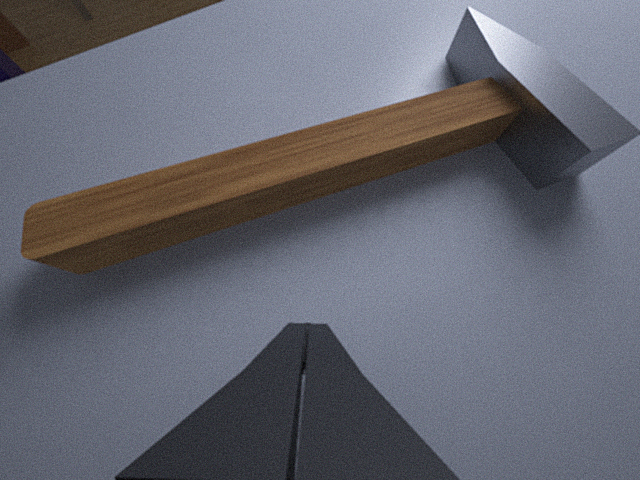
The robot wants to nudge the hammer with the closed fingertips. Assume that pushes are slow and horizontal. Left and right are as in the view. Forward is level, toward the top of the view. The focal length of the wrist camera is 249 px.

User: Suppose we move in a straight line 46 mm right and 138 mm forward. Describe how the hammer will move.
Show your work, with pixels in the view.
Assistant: The push goes from (308, 328) to (384, 95).
In the view, it goes mostly up.
The center of mass is at (499, 109). Projected to the push's height, it's at (495, 114).
The push's line passes left of the center of mass.
Pushing up, left of the center of mass, turns it clockwise.
Answer: It slides, and turns clockwise by about 35° (seen from above).

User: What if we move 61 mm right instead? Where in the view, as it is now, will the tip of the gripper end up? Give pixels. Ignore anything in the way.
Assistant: (455, 328)

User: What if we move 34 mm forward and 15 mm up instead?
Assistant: (308, 236)

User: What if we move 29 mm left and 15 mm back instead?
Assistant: (233, 369)
